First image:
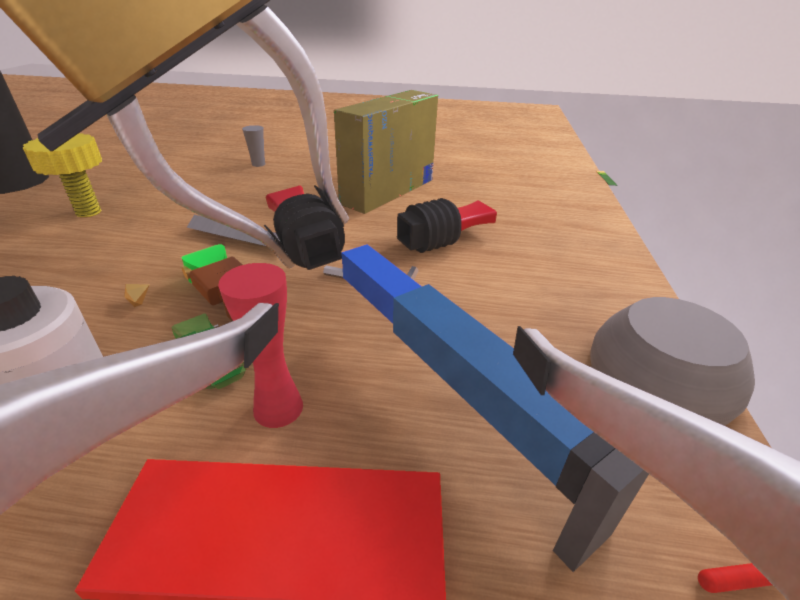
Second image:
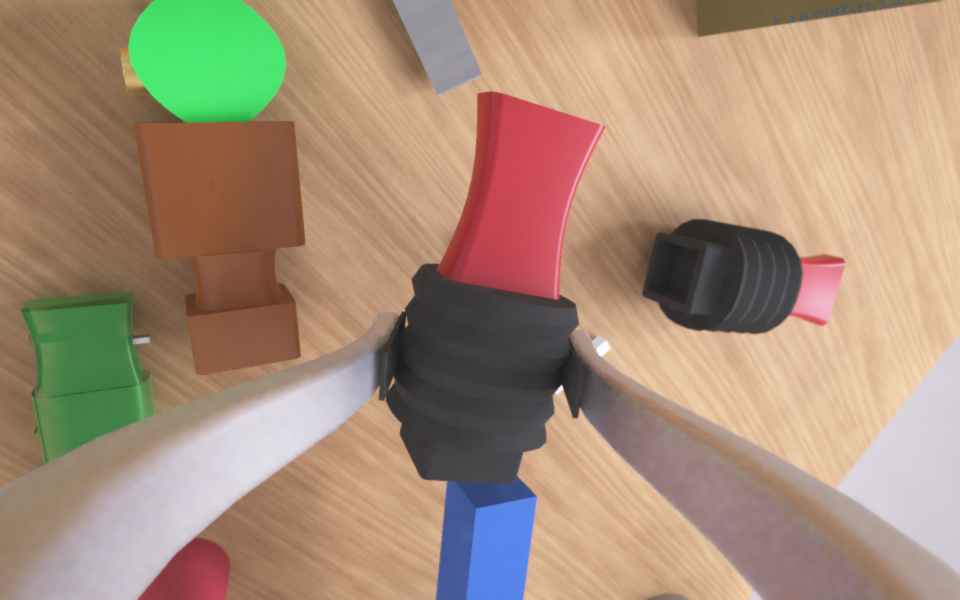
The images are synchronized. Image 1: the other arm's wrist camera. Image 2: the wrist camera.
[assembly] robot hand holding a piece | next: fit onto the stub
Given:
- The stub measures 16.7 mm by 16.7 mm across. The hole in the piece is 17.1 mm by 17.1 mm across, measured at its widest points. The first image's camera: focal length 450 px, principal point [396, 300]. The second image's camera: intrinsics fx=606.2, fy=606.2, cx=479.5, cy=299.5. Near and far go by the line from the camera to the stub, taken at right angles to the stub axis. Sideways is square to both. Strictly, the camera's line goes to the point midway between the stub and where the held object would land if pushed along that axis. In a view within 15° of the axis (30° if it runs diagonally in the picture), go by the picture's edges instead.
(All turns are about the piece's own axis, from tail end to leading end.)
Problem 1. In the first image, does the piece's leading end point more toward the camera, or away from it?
toward
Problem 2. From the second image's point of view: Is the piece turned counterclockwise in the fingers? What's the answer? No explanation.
yes
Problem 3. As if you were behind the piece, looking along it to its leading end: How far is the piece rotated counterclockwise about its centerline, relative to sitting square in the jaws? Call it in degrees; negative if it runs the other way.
20.1
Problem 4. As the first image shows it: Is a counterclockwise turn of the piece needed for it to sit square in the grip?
yes
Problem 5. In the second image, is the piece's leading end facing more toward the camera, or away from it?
away
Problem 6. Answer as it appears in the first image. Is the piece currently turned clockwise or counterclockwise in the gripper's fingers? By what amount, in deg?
clockwise, 20.1 degrees
